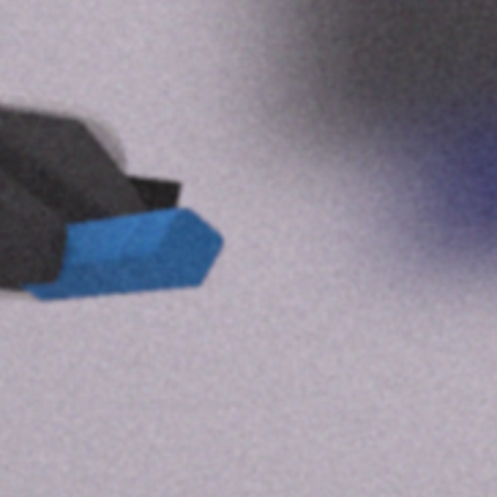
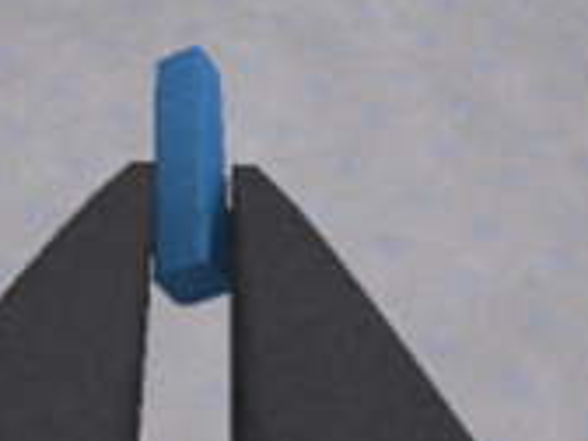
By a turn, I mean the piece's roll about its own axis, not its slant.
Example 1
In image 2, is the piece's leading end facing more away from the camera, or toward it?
Away
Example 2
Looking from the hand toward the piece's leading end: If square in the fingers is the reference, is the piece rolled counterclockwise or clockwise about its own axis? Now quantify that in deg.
Counterclockwise, 30°
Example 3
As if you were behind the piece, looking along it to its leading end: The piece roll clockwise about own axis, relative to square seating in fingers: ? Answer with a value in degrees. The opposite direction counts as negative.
-30
